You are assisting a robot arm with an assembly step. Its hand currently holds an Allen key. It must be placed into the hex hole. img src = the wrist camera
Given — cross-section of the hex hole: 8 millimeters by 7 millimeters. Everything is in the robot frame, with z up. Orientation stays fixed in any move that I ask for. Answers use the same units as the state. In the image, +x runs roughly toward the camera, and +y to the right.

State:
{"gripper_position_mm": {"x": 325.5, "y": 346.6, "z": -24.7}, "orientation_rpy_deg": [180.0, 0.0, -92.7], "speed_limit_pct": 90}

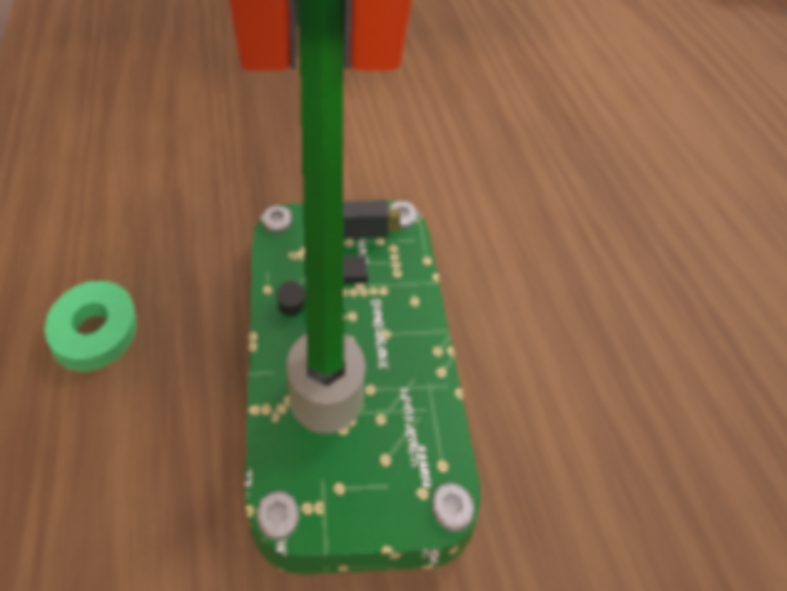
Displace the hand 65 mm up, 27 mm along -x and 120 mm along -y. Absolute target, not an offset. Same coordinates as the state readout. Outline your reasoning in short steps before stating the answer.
Now at {"x": 325.5, "y": 346.6, "z": -24.7}
Move by {"x": -27.0, "y": -120.0, "z": 65.0}
x: 325.5 - 27.0 = 298.5
y: 346.6 - 120.0 = 226.6
z: -24.7 + 65.0 = 40.3
So: {"x": 298.5, "y": 226.6, "z": 40.3}
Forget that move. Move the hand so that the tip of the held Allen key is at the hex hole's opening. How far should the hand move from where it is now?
{"x": 0.1, "y": 0.1, "z": -1.0}
